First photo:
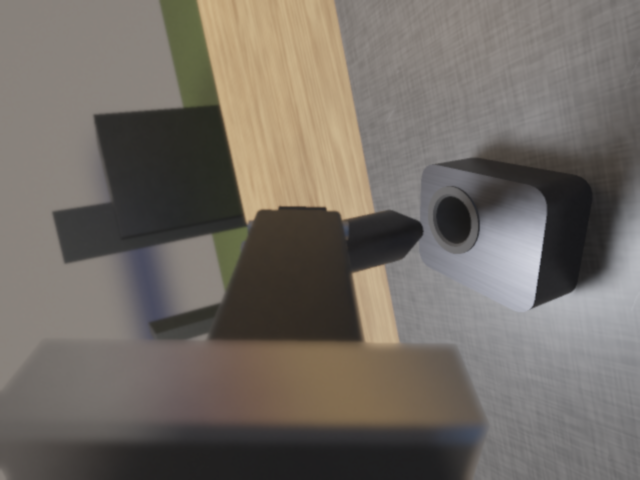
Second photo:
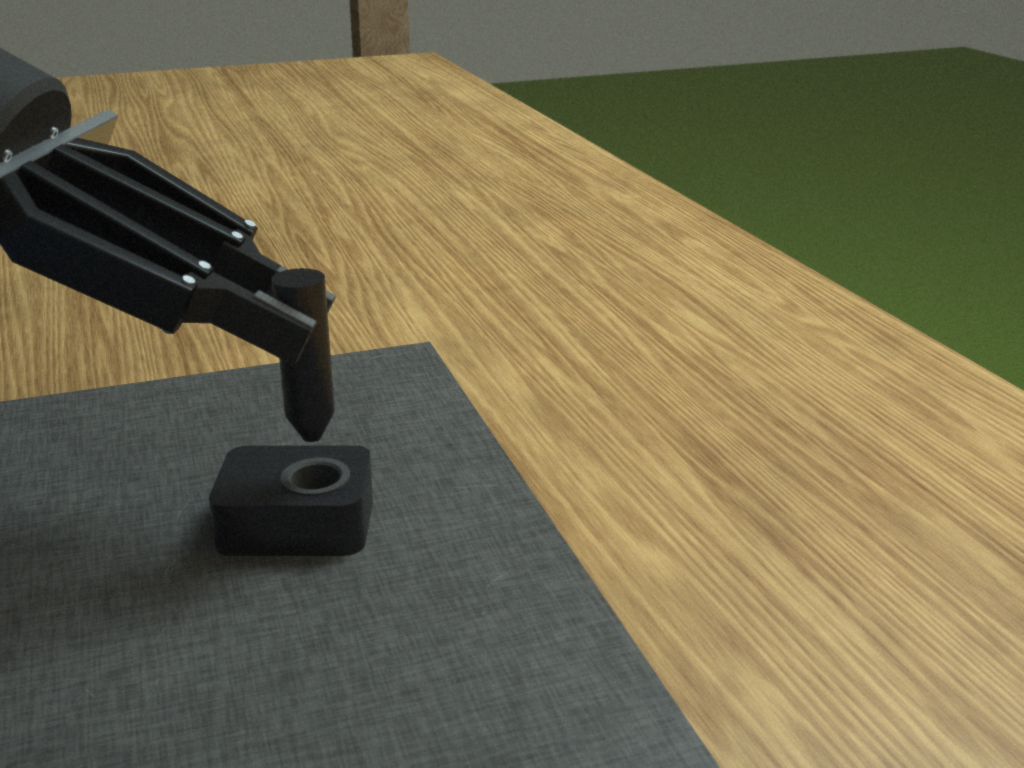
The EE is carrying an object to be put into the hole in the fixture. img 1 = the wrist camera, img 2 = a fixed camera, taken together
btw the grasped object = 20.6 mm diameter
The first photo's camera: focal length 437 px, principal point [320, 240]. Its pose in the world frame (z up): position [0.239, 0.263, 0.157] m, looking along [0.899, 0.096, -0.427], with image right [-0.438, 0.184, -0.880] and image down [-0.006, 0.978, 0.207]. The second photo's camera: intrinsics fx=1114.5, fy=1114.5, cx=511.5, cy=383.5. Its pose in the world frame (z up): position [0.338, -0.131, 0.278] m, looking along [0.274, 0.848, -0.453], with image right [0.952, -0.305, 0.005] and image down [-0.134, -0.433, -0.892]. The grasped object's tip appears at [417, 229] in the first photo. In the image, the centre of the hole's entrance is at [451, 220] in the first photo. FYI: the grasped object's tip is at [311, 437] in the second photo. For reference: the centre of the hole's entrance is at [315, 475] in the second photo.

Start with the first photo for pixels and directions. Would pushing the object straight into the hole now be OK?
Yes. It's lined up and straight, so push it straight in.
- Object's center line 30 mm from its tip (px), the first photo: [355, 244]
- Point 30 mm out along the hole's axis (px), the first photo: [394, 234]
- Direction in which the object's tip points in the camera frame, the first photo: [0.88, -0.21, 0.43]
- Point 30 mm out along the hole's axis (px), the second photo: [309, 413]
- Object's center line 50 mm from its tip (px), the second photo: [302, 329]
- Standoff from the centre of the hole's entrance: 0.0185 m
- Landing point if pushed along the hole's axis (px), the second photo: [315, 475]
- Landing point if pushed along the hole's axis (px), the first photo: [451, 220]
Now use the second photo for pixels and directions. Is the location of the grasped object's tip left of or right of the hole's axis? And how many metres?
0.0000 m
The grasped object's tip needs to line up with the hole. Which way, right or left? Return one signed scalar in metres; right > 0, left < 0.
0.0000
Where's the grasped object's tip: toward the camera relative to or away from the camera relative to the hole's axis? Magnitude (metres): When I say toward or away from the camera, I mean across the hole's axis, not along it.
0.0000 m
